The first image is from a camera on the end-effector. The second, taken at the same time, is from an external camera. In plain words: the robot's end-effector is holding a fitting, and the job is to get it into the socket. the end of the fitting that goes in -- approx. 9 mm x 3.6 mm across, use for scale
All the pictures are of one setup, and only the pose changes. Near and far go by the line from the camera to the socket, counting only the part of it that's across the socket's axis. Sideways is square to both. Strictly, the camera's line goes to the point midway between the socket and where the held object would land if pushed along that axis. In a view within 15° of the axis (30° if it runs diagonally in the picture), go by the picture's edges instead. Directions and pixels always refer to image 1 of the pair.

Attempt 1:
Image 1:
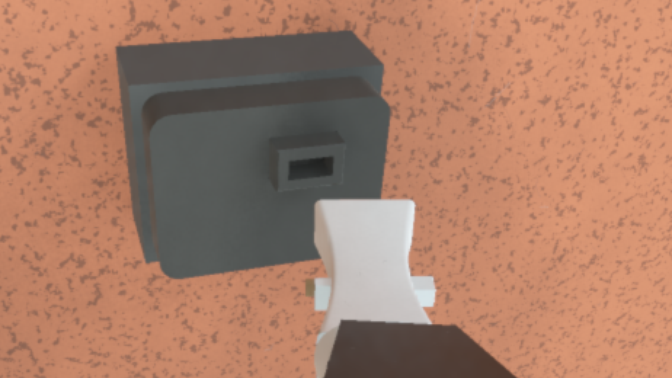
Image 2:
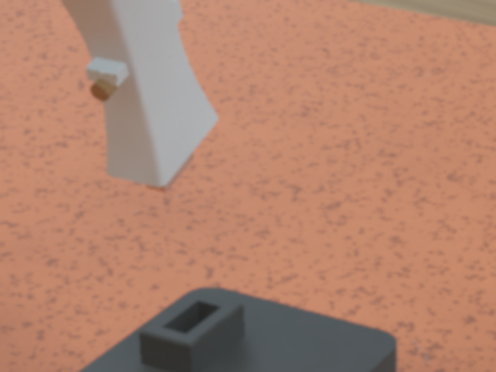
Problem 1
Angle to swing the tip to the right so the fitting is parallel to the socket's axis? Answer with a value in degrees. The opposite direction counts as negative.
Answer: -15.3

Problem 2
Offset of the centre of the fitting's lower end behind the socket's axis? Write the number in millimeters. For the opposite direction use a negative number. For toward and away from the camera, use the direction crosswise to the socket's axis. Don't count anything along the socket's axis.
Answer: -2.4

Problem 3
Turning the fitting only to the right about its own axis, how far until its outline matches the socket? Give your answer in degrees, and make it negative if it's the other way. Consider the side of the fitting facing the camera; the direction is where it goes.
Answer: 2.9

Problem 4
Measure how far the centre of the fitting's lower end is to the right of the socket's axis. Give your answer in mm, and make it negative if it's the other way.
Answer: 4.5

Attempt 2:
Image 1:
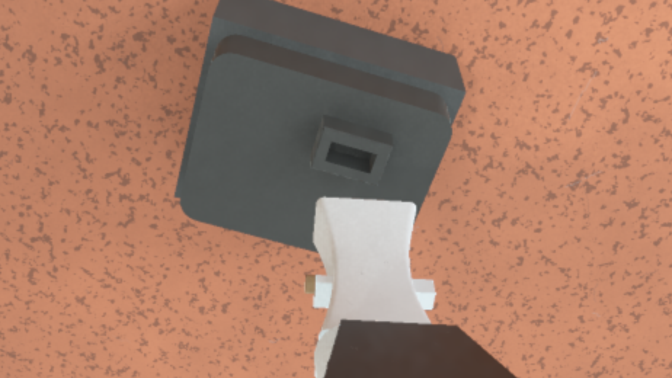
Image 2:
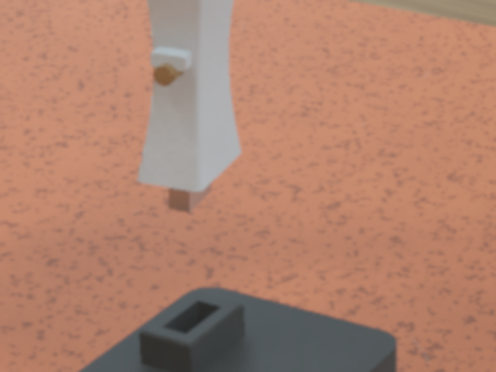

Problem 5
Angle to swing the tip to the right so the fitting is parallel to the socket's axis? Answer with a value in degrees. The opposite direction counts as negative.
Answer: 2.1

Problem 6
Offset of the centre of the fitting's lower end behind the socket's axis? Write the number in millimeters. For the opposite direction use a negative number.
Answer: 0.1

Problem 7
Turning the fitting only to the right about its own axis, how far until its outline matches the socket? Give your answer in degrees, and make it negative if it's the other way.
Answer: 12.1

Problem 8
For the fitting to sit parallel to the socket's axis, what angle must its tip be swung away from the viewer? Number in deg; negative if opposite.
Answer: 2.8

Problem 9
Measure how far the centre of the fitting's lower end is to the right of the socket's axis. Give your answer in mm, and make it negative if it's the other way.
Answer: 2.0

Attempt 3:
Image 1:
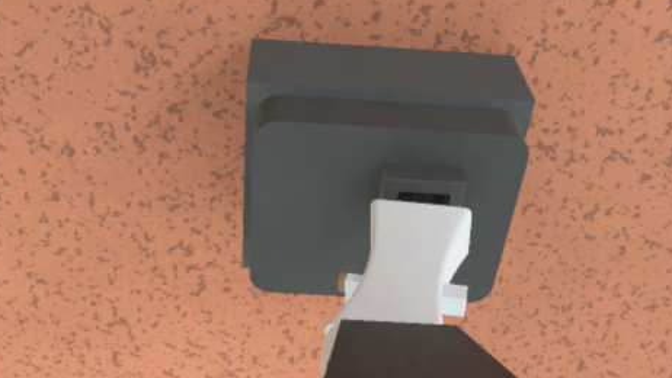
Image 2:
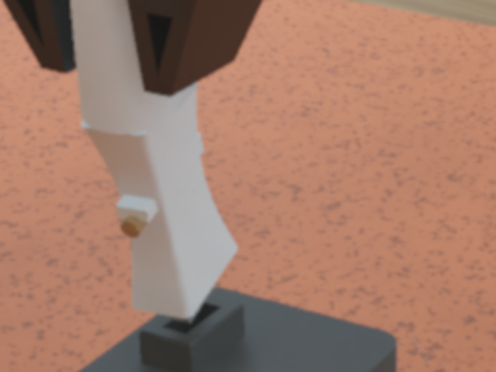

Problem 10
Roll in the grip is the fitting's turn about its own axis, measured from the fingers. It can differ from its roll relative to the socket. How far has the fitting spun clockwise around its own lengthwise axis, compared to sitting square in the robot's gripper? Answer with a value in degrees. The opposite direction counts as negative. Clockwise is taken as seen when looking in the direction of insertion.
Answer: -6.5

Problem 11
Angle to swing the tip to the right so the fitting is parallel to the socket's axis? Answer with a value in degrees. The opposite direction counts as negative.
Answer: -14.1

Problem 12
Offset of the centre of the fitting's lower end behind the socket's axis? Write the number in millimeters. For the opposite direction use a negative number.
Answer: 0.2

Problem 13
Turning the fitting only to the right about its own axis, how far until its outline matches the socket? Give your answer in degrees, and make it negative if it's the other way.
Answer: 6.6

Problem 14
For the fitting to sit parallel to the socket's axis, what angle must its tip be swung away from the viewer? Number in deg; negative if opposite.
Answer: -4.1

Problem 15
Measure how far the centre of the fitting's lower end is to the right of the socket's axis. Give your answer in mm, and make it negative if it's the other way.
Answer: 0.0

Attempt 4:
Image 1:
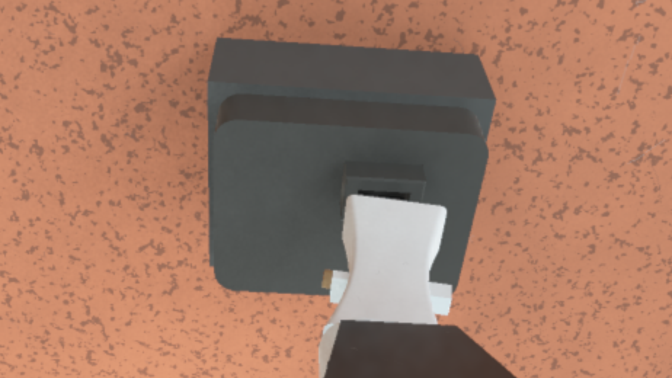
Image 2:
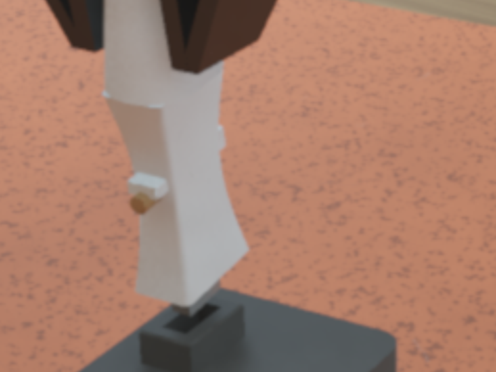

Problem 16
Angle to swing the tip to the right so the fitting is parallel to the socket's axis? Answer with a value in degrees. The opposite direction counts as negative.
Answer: -7.6

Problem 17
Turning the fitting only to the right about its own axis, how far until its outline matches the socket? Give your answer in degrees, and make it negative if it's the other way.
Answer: 0.0

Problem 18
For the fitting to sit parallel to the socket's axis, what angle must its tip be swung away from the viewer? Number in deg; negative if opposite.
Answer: -1.5

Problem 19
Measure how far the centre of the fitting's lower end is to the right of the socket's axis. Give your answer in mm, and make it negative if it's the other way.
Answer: 2.2

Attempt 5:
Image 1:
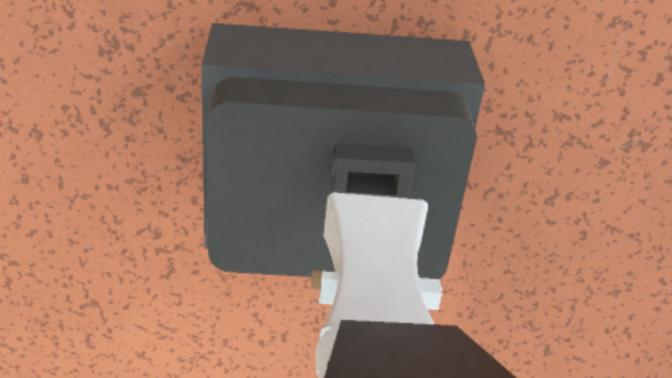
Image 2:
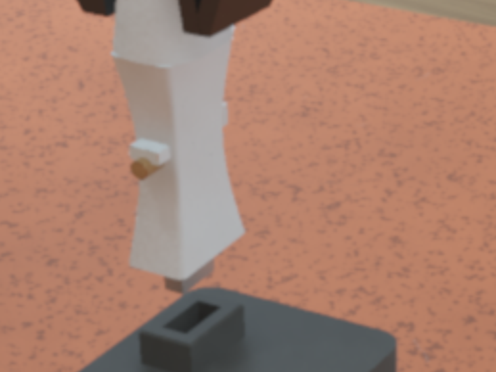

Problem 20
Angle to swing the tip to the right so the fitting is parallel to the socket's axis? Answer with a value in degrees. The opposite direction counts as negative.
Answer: -2.4

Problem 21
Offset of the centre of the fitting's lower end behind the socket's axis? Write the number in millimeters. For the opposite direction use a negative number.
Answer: 0.0

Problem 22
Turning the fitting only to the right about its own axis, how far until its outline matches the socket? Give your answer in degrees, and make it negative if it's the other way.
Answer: 0.0

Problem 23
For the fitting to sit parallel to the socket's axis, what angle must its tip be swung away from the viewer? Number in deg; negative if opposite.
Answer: 0.5

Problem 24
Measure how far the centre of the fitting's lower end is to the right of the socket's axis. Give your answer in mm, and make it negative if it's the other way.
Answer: 0.0
